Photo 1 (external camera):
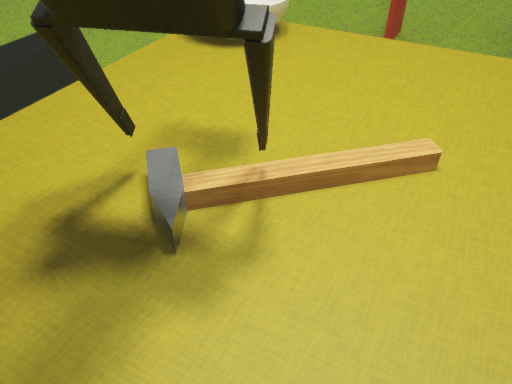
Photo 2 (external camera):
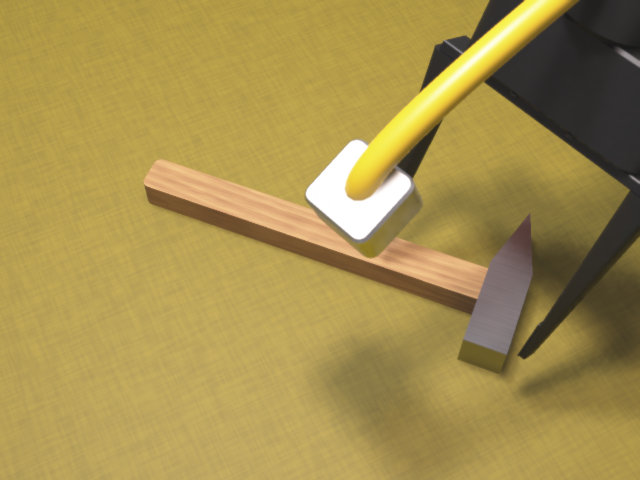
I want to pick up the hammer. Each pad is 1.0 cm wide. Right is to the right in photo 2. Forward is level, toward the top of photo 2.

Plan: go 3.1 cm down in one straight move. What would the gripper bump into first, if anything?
The hammer
